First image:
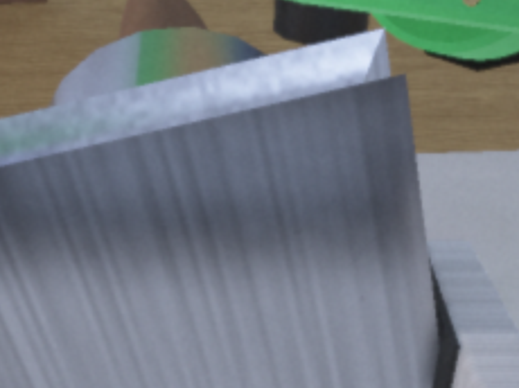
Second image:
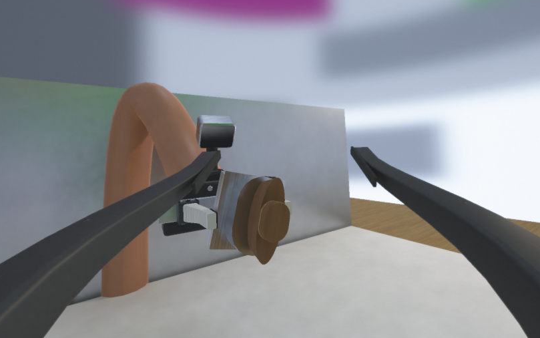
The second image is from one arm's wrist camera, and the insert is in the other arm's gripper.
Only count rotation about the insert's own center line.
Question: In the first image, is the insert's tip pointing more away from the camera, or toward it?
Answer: away

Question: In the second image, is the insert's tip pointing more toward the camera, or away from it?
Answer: toward

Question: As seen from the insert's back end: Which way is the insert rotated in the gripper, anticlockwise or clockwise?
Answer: anticlockwise

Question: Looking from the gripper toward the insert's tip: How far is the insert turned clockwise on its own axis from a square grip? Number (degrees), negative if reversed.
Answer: -14

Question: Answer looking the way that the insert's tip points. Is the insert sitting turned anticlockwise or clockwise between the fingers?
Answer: anticlockwise

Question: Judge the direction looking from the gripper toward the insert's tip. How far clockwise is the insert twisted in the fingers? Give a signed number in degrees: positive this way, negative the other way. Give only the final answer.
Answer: -14
